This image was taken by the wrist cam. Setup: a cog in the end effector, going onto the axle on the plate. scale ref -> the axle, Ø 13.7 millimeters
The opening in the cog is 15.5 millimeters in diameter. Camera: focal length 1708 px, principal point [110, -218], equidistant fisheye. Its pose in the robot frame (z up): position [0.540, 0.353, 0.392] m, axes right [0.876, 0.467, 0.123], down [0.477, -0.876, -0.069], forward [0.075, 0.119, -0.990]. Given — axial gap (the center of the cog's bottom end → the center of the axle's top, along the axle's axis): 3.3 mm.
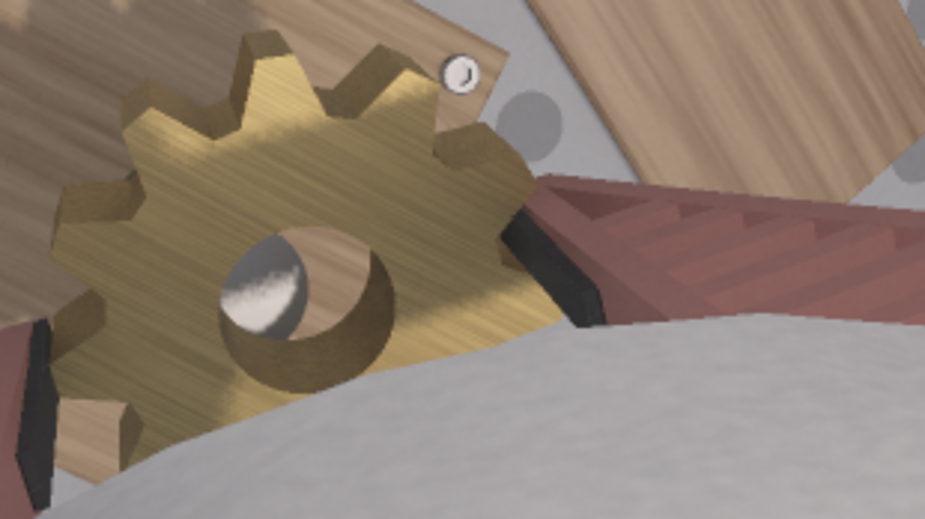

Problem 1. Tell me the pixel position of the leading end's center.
[289, 264]

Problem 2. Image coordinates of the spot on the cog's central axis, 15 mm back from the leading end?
[307, 311]

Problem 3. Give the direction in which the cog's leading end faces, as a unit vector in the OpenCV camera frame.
[0.00, 0.00, 1.00]

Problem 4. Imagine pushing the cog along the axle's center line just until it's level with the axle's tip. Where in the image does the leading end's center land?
[282, 257]

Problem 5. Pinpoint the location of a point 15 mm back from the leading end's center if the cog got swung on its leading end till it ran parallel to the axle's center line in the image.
[328, 299]

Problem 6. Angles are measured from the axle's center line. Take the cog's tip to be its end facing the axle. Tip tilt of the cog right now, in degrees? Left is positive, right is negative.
-7.1°

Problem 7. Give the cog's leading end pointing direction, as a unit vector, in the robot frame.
[0.08, 0.12, -0.99]

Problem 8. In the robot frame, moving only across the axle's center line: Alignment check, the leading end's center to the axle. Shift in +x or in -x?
-x

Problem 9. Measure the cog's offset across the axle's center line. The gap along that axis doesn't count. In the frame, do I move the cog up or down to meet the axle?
down

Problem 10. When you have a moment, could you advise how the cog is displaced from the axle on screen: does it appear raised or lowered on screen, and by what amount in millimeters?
Raised, 3 mm

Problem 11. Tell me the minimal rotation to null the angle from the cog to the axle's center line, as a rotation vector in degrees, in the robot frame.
[-7, 4, 0]

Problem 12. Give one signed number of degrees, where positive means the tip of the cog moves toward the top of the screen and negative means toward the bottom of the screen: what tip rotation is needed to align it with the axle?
-3.9

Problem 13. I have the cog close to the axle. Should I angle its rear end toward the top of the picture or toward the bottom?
Top
